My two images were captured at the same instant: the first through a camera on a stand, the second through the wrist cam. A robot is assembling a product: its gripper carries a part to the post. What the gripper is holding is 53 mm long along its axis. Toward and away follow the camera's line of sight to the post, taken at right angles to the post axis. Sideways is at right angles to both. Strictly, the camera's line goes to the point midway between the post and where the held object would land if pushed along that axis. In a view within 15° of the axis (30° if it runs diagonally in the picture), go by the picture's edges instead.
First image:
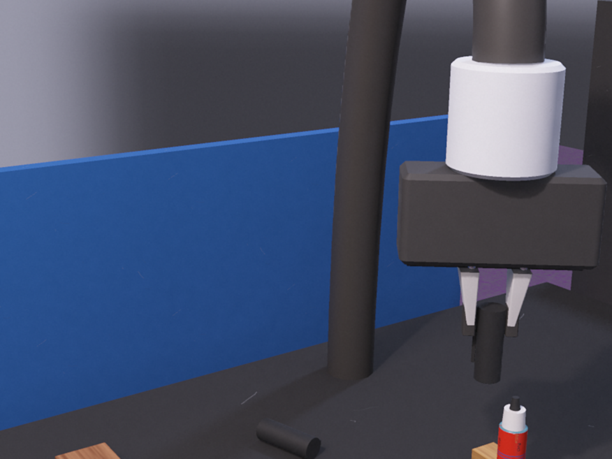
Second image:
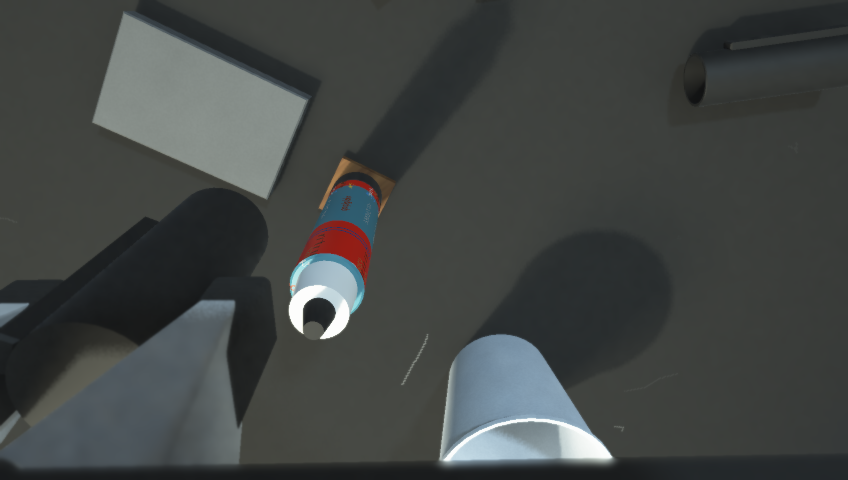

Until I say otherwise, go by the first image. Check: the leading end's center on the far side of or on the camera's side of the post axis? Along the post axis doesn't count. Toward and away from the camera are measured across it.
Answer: Far side
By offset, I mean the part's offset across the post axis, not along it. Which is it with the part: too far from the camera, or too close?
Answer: Too far from the camera, 21.2 mm.
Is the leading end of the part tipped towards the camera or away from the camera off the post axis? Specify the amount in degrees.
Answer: Away, 1 degree
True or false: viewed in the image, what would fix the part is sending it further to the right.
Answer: True
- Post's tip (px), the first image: (515, 397)
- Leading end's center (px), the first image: (486, 378)
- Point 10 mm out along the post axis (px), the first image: (516, 383)
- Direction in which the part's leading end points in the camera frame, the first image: [-0.02, 0.96, 0.29]
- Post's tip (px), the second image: (313, 330)
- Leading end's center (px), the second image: (222, 231)
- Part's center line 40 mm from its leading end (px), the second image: (136, 334)
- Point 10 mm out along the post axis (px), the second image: (305, 355)
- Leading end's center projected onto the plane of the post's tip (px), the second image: (225, 228)
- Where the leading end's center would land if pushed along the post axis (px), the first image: (486, 381)
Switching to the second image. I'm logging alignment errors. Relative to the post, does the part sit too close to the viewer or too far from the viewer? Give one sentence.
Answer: It sits too close to the viewer.
